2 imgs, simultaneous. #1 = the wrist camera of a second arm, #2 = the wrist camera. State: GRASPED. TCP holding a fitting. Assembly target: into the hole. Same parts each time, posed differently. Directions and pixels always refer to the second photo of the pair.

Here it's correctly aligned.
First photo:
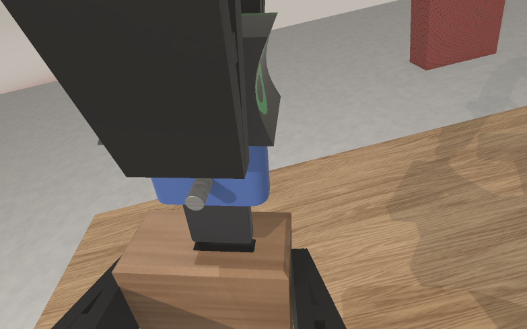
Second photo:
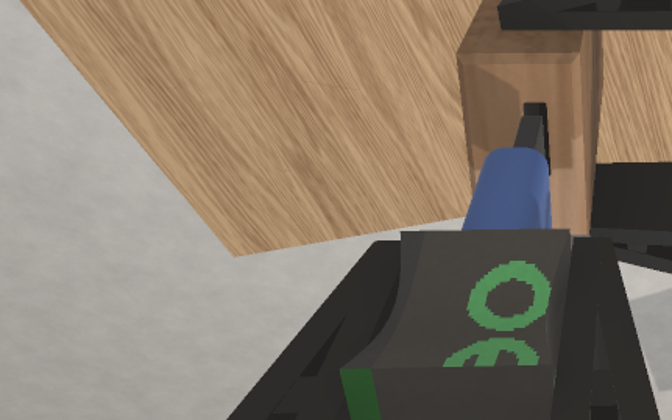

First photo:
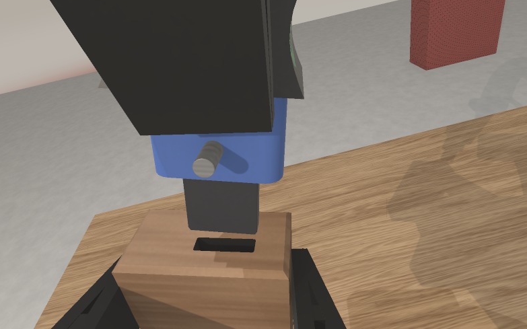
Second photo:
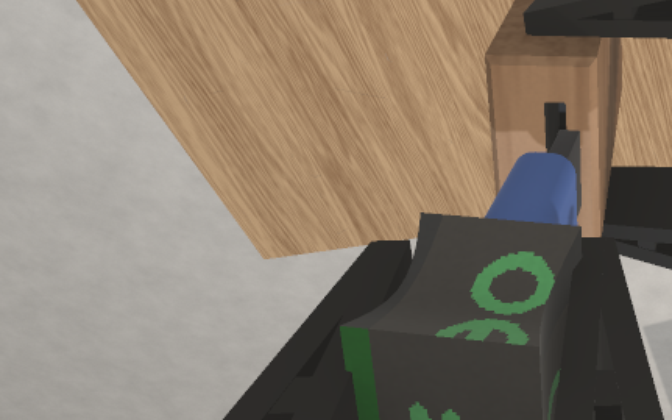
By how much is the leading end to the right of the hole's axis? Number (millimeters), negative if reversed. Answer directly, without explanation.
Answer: 4
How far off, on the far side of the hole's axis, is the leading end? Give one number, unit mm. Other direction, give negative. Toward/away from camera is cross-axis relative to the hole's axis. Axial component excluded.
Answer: -3
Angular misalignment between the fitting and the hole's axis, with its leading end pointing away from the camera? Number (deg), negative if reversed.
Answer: 2
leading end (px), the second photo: (571, 167)
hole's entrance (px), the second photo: (556, 137)
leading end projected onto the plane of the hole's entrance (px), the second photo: (580, 127)

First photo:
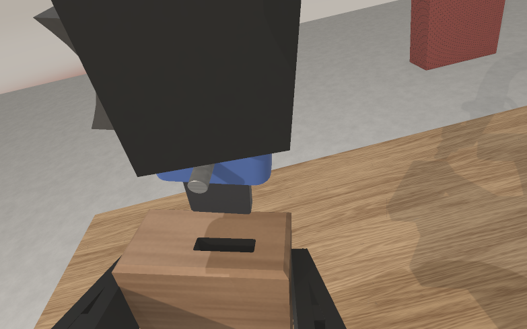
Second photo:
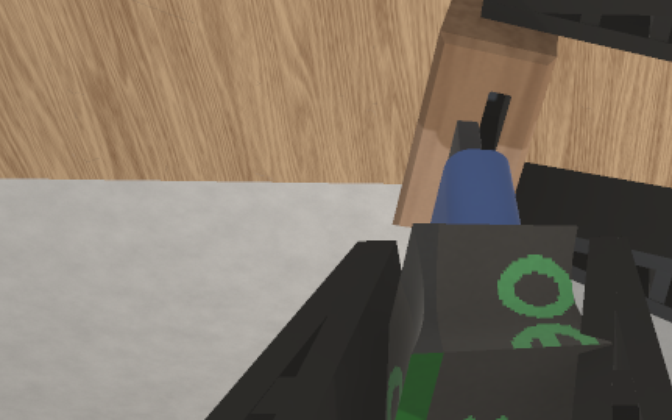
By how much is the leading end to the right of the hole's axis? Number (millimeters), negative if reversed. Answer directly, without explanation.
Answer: -4
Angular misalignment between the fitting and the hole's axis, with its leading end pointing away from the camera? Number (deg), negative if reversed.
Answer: 3
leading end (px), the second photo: (458, 157)
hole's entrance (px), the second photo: (490, 129)
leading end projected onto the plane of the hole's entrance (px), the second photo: (465, 126)

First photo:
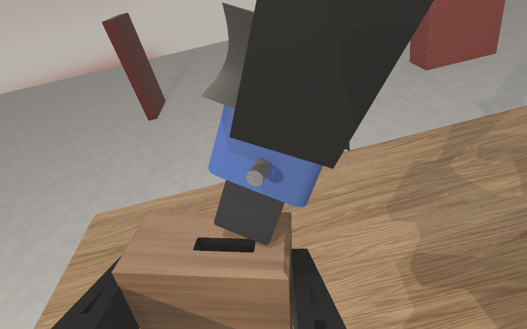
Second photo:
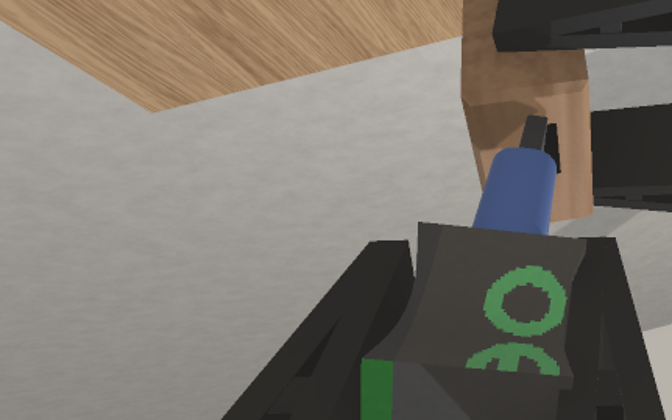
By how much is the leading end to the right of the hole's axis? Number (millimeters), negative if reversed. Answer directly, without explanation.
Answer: -2
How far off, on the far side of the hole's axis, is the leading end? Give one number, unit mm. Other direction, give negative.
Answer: -4
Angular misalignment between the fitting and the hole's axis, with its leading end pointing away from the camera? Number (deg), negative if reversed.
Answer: 19
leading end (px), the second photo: (533, 150)
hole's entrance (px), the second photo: (547, 150)
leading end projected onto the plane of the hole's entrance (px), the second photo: (533, 137)
